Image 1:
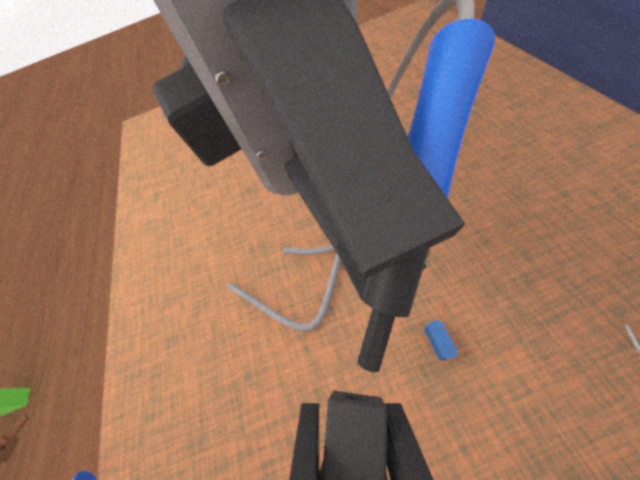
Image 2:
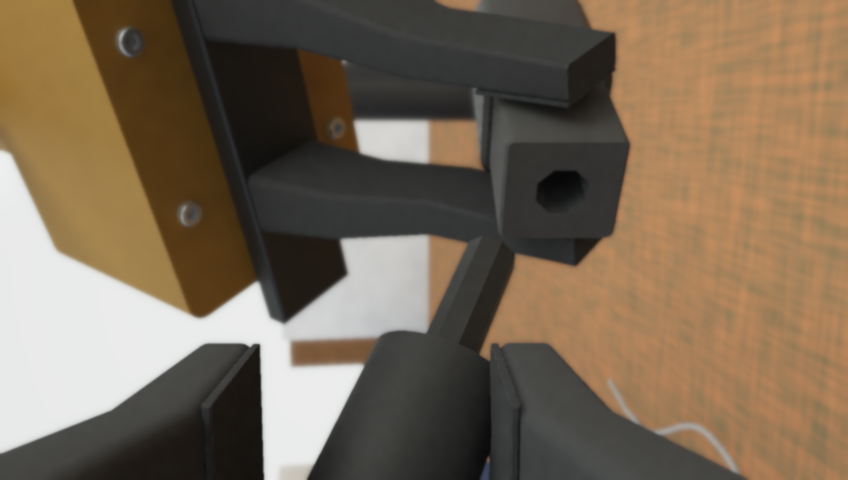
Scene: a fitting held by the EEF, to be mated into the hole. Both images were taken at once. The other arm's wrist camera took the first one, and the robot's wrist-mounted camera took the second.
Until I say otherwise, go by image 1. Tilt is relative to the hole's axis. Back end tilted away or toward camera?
toward

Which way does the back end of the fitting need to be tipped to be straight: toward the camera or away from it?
The back end needs to be tipped away from the camera.

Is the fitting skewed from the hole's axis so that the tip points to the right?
no

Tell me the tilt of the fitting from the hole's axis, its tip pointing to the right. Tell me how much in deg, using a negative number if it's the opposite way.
-13

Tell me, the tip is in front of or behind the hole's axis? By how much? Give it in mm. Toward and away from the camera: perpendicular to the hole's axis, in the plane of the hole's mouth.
in front, 10.0 mm

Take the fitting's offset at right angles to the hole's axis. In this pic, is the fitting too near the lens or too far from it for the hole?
Too near
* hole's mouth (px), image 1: (357, 398)
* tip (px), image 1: (368, 365)
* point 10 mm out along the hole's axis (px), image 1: (358, 362)
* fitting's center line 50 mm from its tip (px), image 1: (418, 191)
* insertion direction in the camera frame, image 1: [-0.10, 0.93, -0.36]
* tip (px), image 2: (492, 253)
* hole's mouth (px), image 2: (562, 192)
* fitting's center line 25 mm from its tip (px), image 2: (418, 423)
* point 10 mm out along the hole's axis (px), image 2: (573, 237)
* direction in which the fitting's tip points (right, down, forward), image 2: [0.37, -0.73, 0.57]
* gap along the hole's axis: 10.0 mm
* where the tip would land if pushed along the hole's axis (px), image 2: (486, 207)
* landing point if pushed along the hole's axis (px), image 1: (366, 407)

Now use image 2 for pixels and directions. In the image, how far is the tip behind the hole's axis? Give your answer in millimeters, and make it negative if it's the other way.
0.2

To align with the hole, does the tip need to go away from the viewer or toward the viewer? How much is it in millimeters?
toward, 0.2 mm
